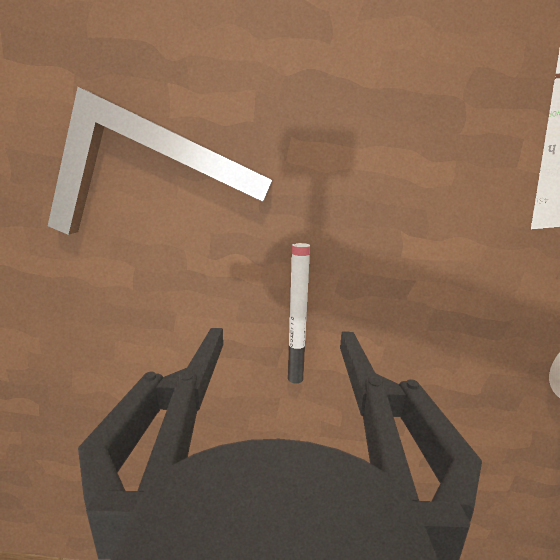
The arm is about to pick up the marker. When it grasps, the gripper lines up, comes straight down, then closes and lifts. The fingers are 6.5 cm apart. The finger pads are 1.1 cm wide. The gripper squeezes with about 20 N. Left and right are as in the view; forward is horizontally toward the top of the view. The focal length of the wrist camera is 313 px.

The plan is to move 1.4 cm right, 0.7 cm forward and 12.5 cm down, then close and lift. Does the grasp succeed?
Yes

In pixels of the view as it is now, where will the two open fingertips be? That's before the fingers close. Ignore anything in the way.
(263, 263) and (333, 265)

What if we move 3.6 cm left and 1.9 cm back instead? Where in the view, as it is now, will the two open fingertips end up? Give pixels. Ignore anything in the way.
(162, 366) and (275, 369)

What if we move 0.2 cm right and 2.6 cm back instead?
(229, 376) and (342, 379)
